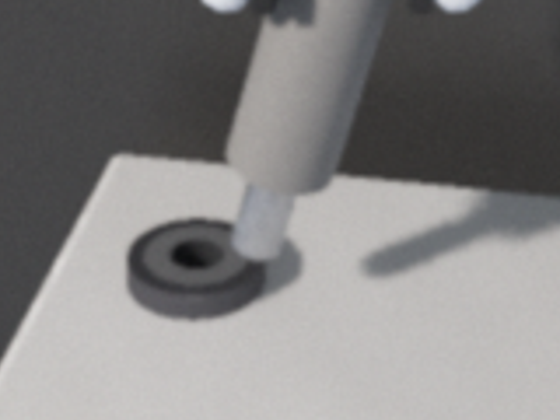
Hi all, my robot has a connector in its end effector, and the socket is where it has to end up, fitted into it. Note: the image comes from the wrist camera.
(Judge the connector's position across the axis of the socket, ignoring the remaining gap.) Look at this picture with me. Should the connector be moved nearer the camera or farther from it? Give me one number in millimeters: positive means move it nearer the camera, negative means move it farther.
-9.1 mm
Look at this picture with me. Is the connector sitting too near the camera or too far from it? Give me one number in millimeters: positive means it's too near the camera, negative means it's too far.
+9.1 mm
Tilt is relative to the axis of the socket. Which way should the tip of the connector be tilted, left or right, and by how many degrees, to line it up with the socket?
Right, 12 degrees
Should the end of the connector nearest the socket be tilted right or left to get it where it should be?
right
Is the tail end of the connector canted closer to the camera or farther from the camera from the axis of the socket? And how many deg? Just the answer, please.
Closer, 2°
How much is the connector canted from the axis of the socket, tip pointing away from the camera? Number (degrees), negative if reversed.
2
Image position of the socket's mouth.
(196, 254)
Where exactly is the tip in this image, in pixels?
(253, 249)
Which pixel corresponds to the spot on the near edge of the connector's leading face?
(253, 260)
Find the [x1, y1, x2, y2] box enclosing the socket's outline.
[169, 239, 224, 270]
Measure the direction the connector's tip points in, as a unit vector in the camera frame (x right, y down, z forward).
[-0.30, 0.88, 0.37]
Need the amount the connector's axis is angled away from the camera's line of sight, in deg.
56°
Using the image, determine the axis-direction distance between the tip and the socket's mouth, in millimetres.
6.7 mm
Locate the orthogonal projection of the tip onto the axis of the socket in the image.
(198, 204)
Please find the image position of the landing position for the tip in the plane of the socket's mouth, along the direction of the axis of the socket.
(251, 301)
